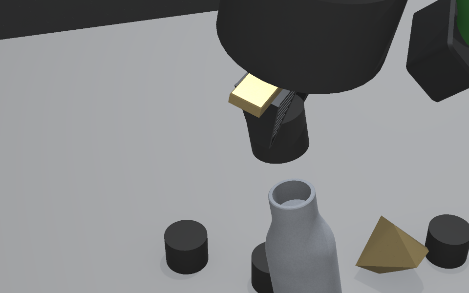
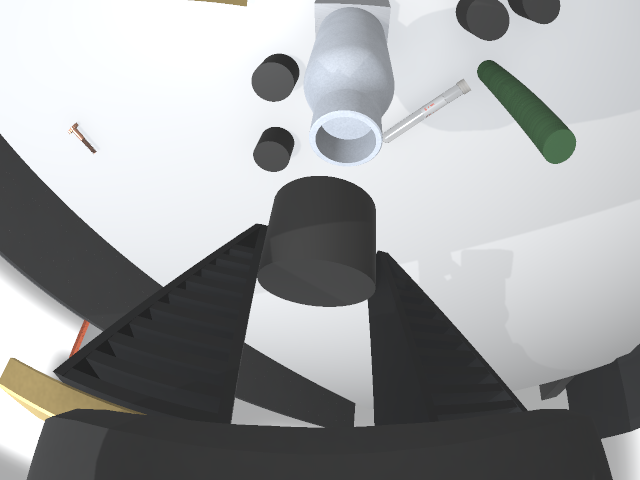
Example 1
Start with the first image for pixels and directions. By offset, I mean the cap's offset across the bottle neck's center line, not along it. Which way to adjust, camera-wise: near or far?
Near.

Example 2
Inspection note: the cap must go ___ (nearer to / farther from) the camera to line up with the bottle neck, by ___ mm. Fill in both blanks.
Nearer to, 6 mm

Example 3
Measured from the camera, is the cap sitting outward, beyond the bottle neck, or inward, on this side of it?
Outward

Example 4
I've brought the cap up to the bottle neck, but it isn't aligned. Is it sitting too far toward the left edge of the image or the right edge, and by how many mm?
The left edge, 2 mm

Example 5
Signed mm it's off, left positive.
2 mm

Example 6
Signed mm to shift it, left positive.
-2 mm
